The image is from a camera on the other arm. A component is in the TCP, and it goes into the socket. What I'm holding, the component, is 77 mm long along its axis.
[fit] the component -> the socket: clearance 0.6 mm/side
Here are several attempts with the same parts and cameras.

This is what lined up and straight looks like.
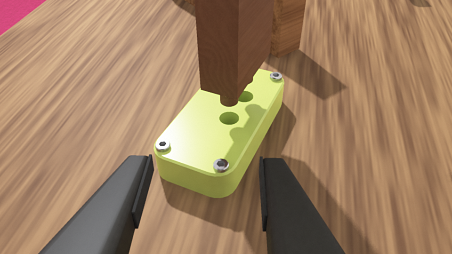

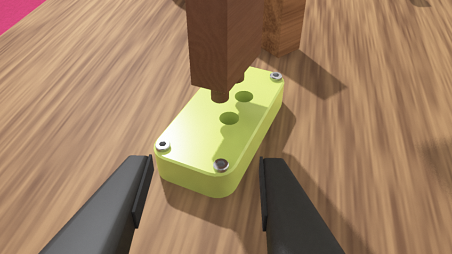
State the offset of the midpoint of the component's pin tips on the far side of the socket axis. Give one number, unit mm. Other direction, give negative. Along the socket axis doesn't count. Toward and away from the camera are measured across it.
2
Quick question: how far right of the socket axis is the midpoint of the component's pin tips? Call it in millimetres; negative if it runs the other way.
-4
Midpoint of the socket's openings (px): (236, 106)
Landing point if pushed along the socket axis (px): (228, 104)
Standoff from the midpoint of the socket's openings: 9 mm

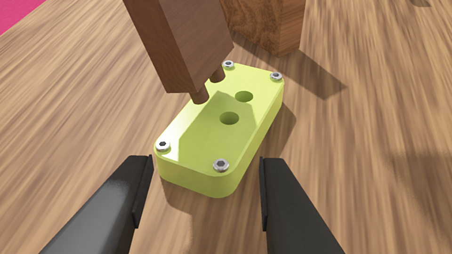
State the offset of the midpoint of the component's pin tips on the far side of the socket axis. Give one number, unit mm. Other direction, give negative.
6
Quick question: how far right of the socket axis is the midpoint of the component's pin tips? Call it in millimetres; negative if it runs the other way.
-13
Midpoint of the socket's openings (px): (236, 106)
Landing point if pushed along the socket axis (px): (210, 99)
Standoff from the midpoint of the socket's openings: 6 mm

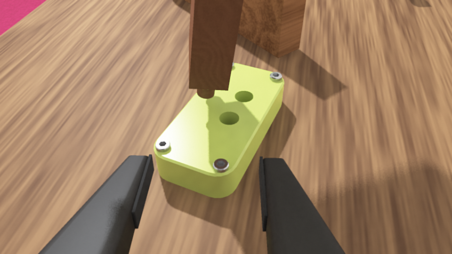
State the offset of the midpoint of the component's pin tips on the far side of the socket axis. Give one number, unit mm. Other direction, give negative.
7
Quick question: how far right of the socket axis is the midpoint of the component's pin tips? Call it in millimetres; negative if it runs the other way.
-15
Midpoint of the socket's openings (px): (236, 106)
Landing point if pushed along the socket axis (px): (206, 98)
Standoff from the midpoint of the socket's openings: 10 mm

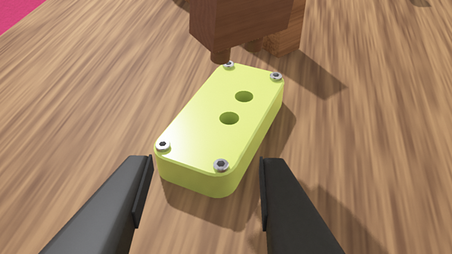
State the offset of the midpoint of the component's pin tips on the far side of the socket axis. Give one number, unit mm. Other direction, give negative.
2
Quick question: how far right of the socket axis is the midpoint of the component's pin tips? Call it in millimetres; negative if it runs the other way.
0
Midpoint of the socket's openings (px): (236, 106)
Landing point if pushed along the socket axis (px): (235, 103)
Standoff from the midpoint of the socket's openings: 28 mm

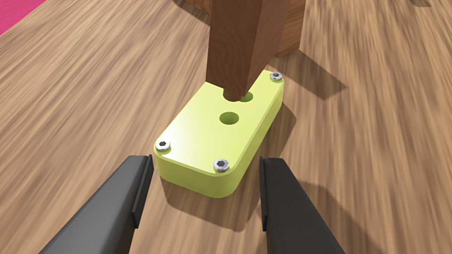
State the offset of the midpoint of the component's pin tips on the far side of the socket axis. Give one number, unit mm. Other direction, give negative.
-6
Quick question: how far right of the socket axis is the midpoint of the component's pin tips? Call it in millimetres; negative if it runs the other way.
2
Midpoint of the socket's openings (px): (236, 106)
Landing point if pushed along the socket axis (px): (240, 115)
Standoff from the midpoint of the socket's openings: 18 mm

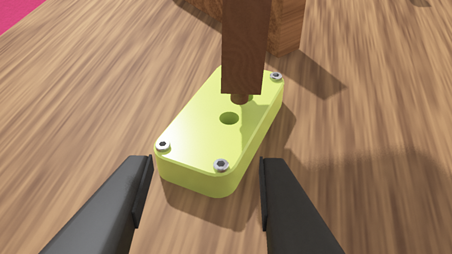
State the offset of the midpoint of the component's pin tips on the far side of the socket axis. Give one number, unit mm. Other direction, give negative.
3
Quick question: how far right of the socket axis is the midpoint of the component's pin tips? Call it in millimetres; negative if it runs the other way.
1
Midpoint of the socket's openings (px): (236, 106)
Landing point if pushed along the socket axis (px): (239, 103)
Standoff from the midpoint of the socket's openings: 9 mm

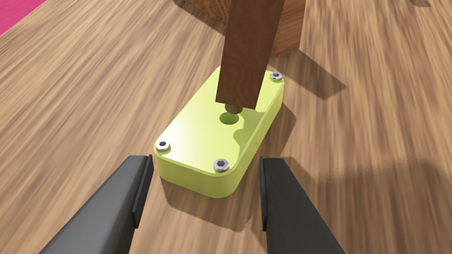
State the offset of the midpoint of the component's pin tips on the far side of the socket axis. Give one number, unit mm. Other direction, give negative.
-2
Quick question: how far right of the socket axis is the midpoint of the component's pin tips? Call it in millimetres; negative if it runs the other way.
-1
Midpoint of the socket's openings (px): (236, 106)
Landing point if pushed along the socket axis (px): (235, 109)
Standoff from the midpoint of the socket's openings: 8 mm
